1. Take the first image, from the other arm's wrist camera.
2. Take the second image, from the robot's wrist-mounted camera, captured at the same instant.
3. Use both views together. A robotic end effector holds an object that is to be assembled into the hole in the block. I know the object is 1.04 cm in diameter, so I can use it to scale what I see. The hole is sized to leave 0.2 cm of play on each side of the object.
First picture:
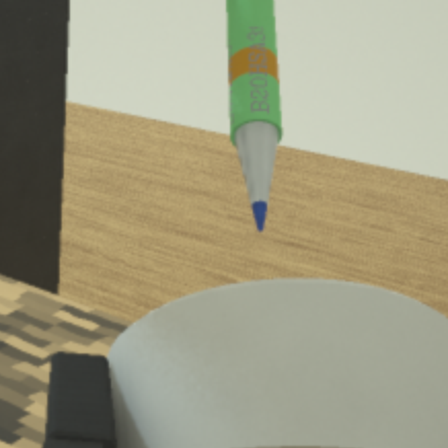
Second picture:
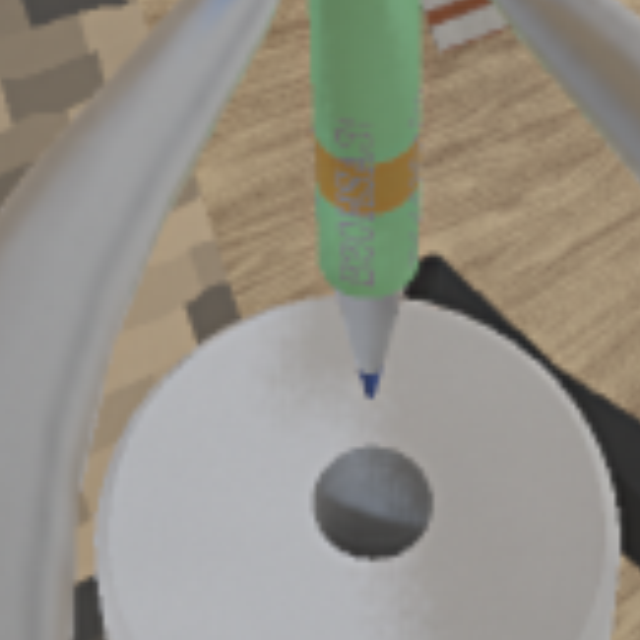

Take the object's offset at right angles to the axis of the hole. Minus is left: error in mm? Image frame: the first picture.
-3.7 mm
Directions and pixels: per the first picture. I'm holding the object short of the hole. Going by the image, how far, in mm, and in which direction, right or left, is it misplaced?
3.7 mm, left
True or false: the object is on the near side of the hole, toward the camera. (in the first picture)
True
